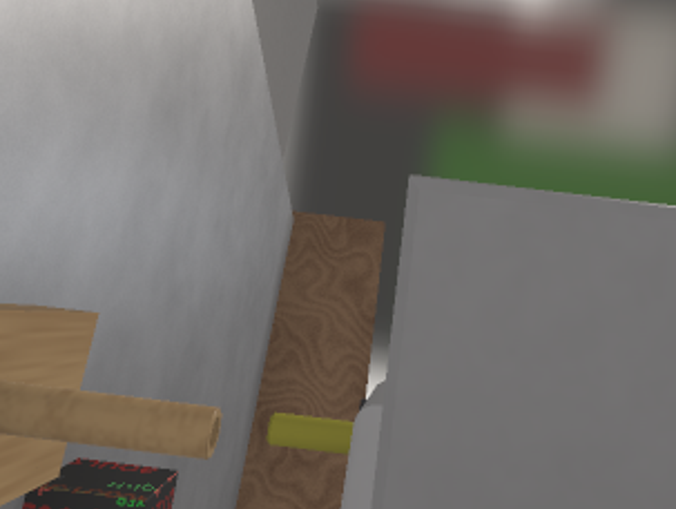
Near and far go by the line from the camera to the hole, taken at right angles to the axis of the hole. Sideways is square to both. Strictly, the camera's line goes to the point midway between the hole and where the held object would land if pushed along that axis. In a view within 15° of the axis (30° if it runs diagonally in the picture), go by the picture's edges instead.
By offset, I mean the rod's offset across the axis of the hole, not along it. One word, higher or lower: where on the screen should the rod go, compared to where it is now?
lower
